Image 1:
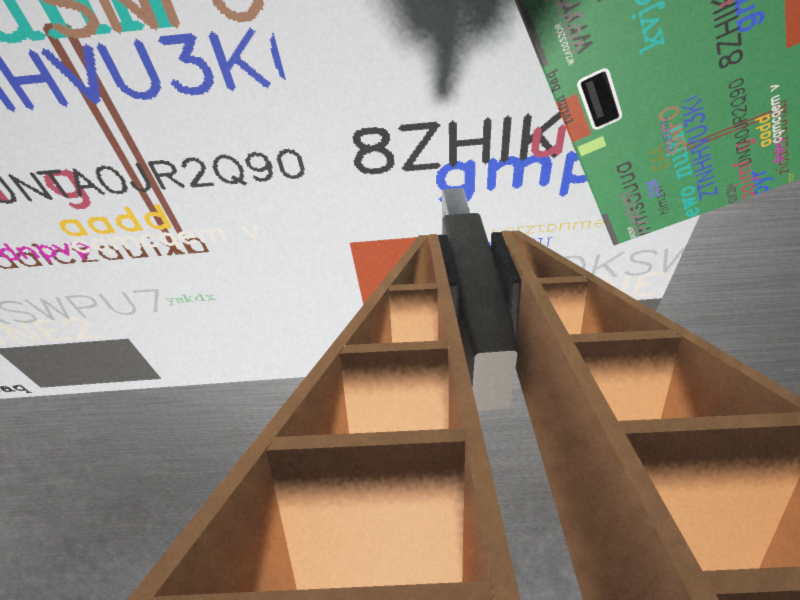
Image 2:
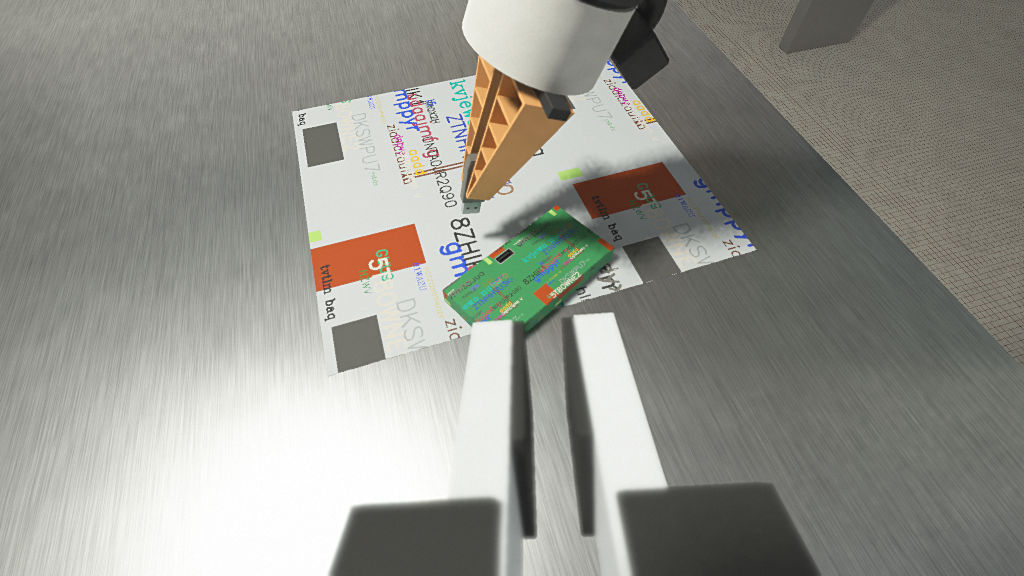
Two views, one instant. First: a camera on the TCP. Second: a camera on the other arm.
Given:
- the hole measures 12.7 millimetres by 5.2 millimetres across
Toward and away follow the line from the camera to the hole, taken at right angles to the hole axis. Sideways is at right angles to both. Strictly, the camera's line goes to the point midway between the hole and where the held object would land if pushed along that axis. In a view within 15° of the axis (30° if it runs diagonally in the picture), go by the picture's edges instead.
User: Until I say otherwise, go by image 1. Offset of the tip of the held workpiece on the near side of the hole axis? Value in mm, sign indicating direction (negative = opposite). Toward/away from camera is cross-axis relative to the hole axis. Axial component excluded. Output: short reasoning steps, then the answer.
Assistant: Image 1: leading end at (452, 212), hole at (600, 100)
Image 2: leading end at (470, 211), hole at (504, 256)
Let g be the gap along the axis, d the offset away from image 1's camera, and s the offset to the right in image 1
s ≈ -34.9 mm
In image 1 it looks 6.9 mm out along the axis: 0.62 g + 0.77 d + 0.17 s = 6.9
In image 2 it looks 30.7 mm out along the axis: 0.6 g - 0.44 d - 0.67 s = 30.7
Solving: g = 15.4 mm, d = 4.3 mm
So: -4.3
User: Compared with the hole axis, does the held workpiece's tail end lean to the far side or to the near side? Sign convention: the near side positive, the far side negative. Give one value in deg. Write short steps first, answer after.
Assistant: Leading end at (452, 212)
30 mm back along its center line: (474, 306)
If it were straight, that would be at (466, 328)
The difference has a component of 17.6 px to the near side
At about 3.38 px/mm, that's 17.6 / 3.38 = 5.2 mm
Its tail end leans asin(5.2 / 30) = 10° that way, so its leading end points to the far side
So: +10
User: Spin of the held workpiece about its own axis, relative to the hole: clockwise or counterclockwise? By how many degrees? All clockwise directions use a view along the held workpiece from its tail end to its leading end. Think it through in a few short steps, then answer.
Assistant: Across its leading end, its midline runs from (441, 213) to (462, 212)
Matched to the hole, that would run from (442, 217) to (461, 207)
So it's rolled about 28° clockwise
So: Clockwise, 28 degrees
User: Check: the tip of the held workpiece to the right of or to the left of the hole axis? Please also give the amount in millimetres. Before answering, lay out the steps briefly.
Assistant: Leading end at (452, 212), hole at (600, 100)
Gap along the axis ≈ 15.3 mm
Pushed straight in, it lands at (446, 166)
Its miss has a component of 165.7 px left
Scale that way ≈ 4.75 px/mm
Offset = 165.7 / 4.75 = 34.9 mm
So: Left, 34.9 mm
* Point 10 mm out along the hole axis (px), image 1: (612, 129)
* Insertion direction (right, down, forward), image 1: [-0.03, -0.79, 0.61]
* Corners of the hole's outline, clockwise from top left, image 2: (495, 259), (508, 248), (514, 253), (500, 263)
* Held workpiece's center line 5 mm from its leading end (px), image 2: (471, 206)
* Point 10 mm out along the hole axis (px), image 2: (504, 246)
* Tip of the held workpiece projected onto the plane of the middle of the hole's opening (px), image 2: (471, 226)
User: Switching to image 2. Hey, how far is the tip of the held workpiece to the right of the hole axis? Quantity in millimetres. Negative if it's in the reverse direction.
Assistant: -21.1
